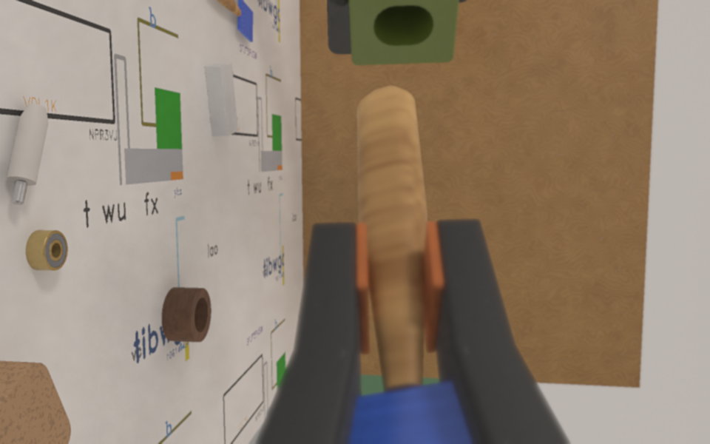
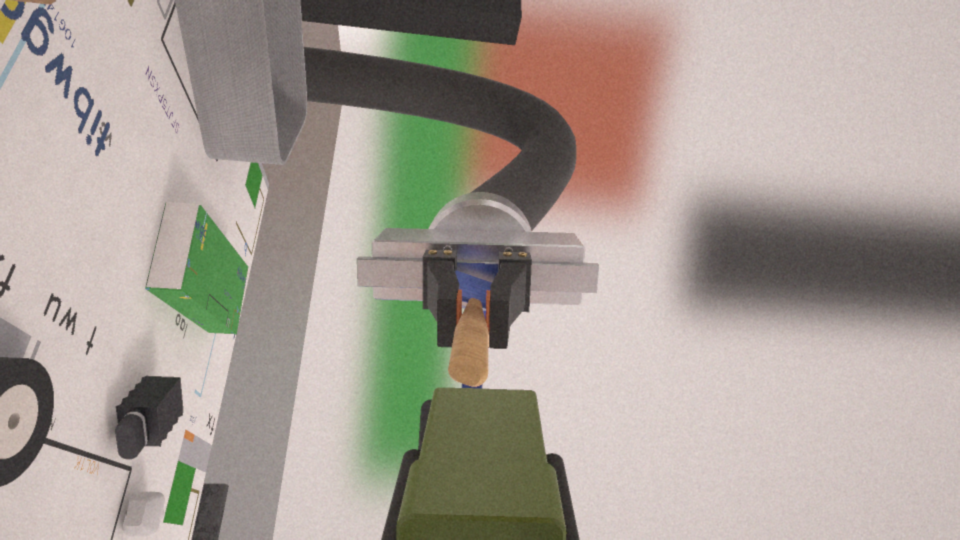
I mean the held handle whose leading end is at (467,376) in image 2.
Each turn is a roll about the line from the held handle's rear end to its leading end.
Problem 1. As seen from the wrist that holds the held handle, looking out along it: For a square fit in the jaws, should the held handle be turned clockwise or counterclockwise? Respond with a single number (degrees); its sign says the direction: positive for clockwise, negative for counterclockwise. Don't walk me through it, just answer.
+17.8

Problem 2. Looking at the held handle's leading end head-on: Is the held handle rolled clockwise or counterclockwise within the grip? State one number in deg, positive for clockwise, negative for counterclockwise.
+17.8
